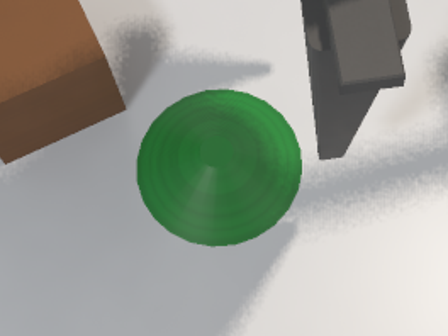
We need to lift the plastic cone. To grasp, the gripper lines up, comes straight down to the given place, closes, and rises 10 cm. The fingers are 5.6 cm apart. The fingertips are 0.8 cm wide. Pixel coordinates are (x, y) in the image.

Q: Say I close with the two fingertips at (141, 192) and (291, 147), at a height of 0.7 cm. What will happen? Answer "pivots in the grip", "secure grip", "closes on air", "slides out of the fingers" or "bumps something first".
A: slides out of the fingers
